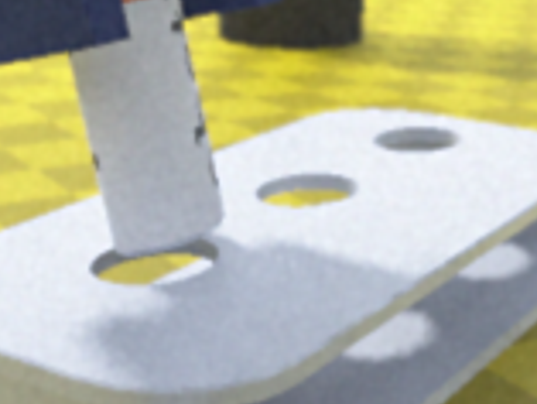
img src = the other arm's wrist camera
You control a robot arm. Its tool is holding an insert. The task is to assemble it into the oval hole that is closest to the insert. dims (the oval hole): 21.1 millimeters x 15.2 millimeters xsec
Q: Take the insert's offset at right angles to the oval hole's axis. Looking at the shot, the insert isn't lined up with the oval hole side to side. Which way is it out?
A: Right

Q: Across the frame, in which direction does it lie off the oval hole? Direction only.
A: right

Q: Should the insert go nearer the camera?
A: Yes

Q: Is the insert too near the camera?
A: No

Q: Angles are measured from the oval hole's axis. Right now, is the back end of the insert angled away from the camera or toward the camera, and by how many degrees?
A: Away from the camera, 8 degrees

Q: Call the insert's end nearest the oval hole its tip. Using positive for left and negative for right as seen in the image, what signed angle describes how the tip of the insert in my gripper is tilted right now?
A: -13°
